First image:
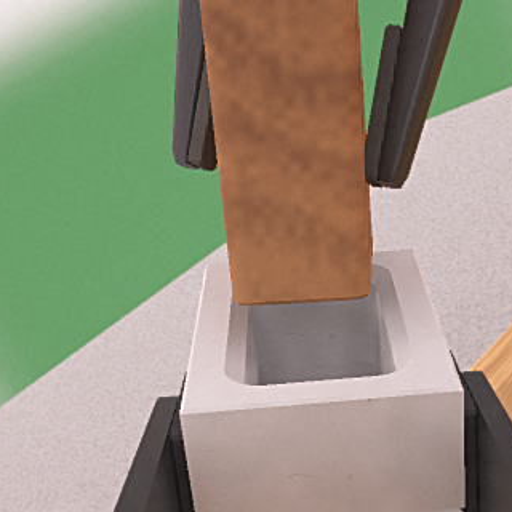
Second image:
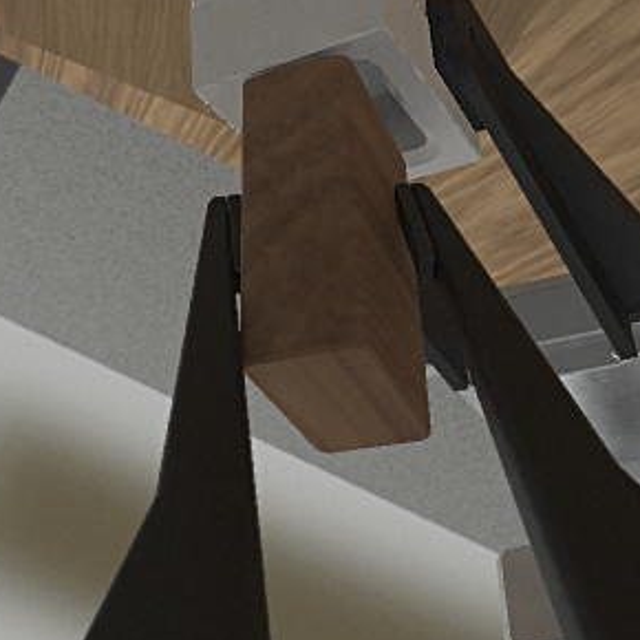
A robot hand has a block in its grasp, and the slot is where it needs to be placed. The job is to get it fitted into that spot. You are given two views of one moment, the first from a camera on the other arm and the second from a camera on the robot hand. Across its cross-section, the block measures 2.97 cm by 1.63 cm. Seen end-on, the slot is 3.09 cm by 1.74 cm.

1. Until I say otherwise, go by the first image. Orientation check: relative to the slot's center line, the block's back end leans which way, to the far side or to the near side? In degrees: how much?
7.4° to the far side
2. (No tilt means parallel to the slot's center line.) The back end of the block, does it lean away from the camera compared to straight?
Yes
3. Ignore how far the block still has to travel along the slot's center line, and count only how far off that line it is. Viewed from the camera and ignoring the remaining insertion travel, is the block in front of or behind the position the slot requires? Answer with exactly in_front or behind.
behind
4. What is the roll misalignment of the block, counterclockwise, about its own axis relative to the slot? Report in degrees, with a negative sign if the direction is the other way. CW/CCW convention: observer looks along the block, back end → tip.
-4.9
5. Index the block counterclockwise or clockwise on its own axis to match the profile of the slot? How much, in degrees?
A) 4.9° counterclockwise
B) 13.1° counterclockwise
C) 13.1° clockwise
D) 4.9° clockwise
A
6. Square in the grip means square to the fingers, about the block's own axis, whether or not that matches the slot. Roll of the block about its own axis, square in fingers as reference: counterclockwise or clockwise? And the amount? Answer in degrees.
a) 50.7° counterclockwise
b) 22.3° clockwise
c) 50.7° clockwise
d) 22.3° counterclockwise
d
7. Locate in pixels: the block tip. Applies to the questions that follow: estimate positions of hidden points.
(309, 272)
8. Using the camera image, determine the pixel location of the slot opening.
(315, 316)
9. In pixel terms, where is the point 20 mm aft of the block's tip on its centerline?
(296, 113)
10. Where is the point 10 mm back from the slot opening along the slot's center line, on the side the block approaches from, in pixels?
(308, 240)
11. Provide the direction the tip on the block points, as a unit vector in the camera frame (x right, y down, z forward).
[0.06, 0.94, 0.35]
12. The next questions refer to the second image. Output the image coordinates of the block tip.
(327, 124)
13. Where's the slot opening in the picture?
(346, 128)
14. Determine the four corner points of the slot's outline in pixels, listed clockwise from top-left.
(250, 99), (360, 63), (433, 155), (334, 183)
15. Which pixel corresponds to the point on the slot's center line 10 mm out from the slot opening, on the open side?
(352, 185)
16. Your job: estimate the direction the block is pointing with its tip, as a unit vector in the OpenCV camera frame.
[0.04, -0.80, 0.59]
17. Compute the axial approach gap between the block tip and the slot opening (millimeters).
3.0
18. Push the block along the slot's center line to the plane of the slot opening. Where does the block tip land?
(325, 107)
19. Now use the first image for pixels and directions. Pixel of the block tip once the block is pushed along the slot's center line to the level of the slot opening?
(311, 294)
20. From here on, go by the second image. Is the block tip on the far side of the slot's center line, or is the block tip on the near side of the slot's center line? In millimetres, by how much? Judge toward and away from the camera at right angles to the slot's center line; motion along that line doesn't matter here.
6.8 mm to the near side
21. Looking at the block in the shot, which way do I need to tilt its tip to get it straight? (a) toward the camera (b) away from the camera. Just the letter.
a
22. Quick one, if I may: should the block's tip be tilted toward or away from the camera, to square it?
Toward
